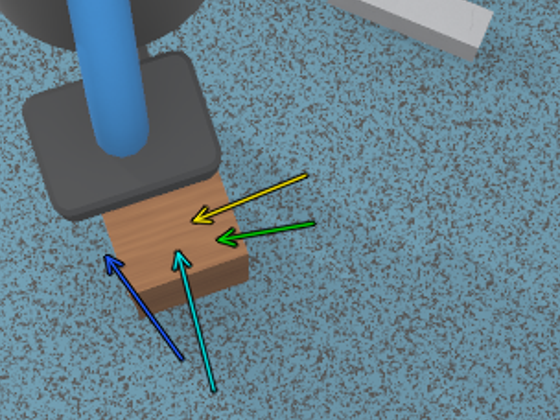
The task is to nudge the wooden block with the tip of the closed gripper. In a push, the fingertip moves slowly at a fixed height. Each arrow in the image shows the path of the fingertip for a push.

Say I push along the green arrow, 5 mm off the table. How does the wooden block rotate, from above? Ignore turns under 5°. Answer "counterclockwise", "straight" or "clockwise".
straight
